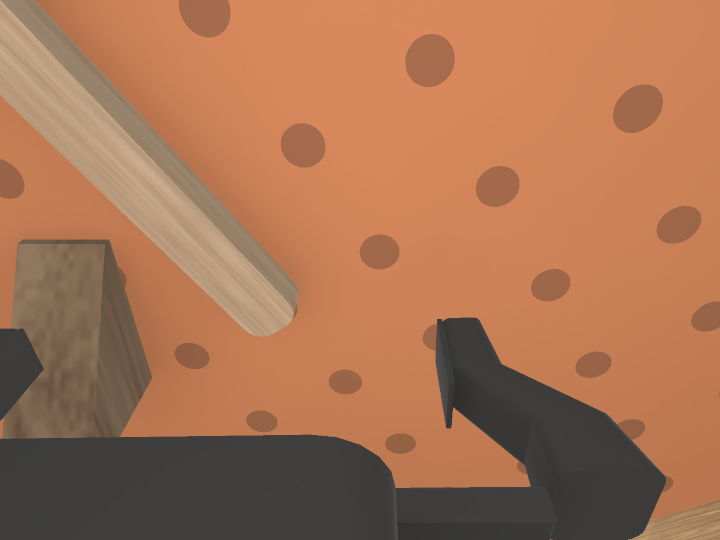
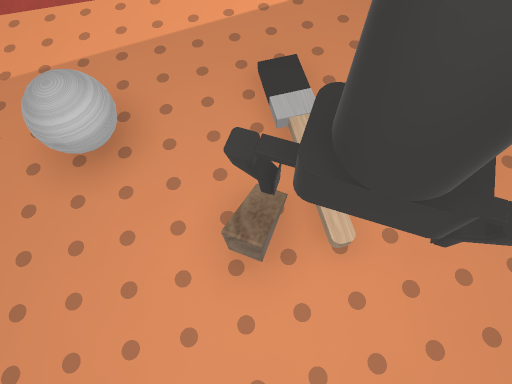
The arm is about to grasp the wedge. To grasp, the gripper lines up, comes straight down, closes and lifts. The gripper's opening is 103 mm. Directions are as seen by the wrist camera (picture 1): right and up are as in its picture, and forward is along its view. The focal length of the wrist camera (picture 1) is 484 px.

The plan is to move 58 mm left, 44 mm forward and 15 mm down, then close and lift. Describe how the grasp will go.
It's held firmly, and lifts cleanly.

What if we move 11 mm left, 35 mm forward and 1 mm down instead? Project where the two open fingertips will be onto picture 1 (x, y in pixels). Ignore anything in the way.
(72, 333) and (385, 326)

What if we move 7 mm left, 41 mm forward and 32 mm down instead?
(95, 423) and (395, 419)
